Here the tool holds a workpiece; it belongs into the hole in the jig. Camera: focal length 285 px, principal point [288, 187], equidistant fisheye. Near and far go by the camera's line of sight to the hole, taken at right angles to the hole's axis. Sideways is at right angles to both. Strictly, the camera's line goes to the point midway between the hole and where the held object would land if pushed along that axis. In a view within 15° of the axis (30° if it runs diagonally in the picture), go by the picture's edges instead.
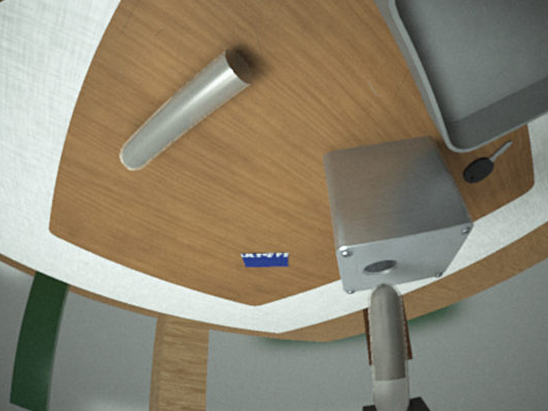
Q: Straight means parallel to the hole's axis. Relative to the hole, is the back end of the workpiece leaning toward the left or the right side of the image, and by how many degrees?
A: Toward the left side, 4 degrees

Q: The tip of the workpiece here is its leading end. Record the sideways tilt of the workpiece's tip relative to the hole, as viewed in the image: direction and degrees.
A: Right, 4°

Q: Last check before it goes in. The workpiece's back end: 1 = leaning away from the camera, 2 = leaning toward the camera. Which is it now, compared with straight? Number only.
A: 1

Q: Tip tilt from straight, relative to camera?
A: 5° toward the camera.

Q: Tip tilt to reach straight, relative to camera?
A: 5° away from the camera.
